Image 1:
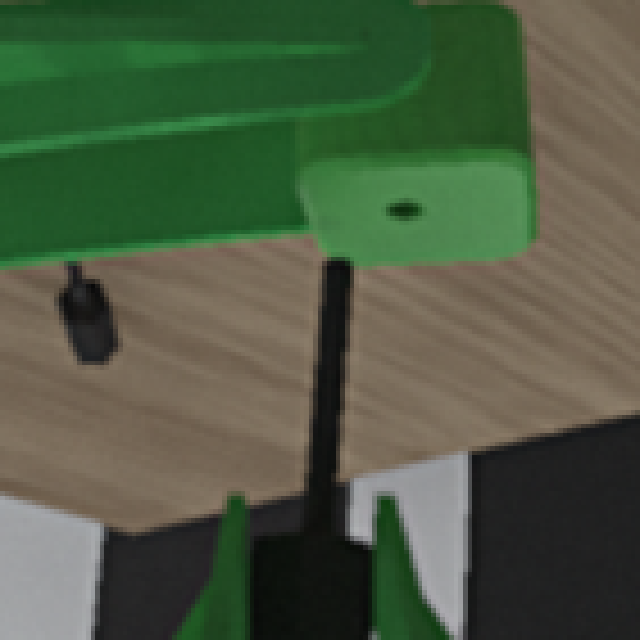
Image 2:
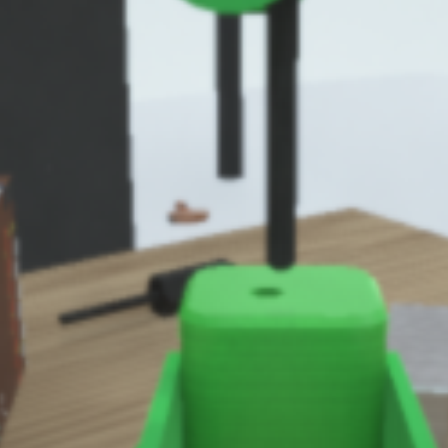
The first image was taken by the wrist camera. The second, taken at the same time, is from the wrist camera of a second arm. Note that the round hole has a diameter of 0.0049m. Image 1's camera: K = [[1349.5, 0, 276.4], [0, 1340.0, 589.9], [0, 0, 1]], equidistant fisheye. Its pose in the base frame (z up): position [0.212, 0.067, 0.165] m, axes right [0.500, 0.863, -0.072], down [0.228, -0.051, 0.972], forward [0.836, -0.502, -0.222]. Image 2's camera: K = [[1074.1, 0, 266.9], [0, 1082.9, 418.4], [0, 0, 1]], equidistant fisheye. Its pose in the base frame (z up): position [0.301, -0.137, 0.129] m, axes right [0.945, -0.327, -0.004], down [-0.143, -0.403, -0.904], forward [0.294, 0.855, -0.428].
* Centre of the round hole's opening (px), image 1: [405, 210]
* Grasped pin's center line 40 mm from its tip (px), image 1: [315, 562]

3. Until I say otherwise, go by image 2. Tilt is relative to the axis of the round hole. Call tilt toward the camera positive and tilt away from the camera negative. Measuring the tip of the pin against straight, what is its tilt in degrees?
-4°

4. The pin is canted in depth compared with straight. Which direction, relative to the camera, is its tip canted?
Away from the camera
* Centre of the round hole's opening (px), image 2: [267, 292]
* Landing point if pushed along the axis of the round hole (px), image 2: [280, 309]

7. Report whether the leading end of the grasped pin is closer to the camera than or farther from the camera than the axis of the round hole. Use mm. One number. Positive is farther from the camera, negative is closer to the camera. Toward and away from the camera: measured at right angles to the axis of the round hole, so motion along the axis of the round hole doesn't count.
-9

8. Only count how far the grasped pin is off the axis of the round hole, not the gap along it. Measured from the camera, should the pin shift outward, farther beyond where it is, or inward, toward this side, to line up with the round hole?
Outward
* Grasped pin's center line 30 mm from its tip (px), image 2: [282, 40]
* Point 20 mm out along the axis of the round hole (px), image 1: [408, 352]
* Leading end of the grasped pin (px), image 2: [280, 267]
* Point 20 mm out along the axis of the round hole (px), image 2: [267, 151]
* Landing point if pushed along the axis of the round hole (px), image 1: [338, 222]
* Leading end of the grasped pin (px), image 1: [338, 260]

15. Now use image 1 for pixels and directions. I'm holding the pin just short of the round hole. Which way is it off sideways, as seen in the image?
Left.

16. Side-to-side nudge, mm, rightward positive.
9 mm
